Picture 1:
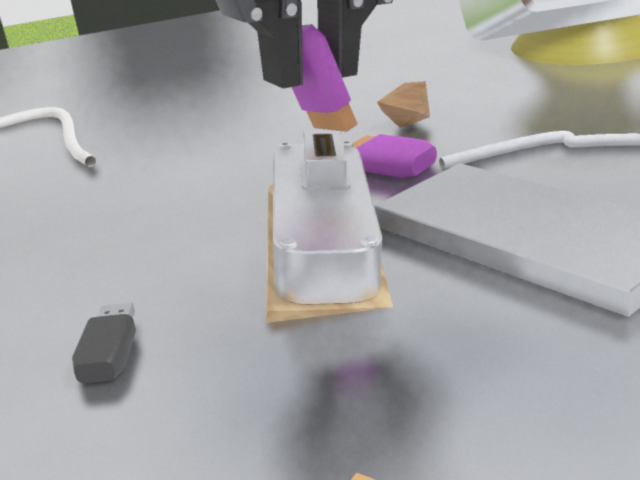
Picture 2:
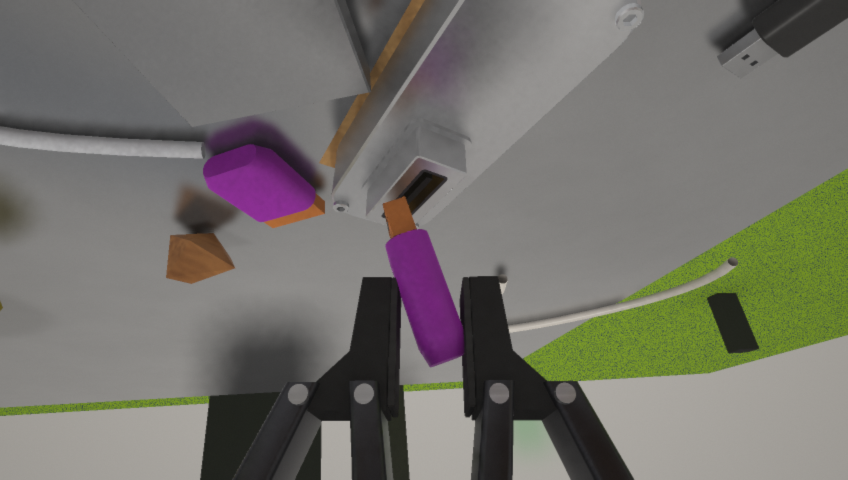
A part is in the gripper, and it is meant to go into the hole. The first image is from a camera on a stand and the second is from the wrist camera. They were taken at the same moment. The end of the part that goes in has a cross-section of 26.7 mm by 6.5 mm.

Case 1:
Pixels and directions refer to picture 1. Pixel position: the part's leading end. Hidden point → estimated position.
(335, 126)

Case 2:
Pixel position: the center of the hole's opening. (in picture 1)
(324, 144)

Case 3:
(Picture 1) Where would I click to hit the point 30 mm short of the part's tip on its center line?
(307, 62)

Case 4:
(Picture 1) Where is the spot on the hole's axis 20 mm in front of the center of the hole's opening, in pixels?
(323, 99)

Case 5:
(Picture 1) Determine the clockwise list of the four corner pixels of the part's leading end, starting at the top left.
(313, 128), (324, 121), (358, 124), (346, 132)

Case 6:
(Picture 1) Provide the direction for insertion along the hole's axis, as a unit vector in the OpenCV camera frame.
[0.01, 0.89, 0.45]

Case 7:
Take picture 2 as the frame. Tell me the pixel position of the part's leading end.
(396, 216)

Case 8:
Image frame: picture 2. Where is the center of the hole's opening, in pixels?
(412, 198)

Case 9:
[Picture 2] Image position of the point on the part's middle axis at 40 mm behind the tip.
(441, 345)

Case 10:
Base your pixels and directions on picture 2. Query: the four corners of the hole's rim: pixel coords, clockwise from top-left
(424, 171), (444, 178), (402, 221), (383, 216)

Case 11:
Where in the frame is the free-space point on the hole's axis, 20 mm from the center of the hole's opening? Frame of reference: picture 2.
(411, 255)

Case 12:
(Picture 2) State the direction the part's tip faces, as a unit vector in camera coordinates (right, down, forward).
[-0.33, -0.90, 0.28]

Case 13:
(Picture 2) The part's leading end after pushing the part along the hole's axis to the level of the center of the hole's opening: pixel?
(396, 195)

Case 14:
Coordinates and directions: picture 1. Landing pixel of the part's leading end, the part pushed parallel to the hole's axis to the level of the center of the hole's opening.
(335, 143)

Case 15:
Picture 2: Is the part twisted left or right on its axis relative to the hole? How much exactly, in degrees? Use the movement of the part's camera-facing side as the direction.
Left, 31.2°

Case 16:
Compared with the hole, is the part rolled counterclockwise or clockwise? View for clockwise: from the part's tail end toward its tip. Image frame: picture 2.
Counterclockwise

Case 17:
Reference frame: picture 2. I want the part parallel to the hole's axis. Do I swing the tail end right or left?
Left

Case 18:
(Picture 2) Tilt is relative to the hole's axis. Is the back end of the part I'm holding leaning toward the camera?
No.

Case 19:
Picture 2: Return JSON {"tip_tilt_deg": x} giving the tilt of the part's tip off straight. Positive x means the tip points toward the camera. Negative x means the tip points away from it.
{"tip_tilt_deg": 11.4}

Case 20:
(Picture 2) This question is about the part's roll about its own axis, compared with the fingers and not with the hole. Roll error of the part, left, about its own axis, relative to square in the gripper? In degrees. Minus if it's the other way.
-1.2

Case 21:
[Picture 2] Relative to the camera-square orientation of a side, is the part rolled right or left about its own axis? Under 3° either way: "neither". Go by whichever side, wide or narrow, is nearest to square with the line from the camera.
Right
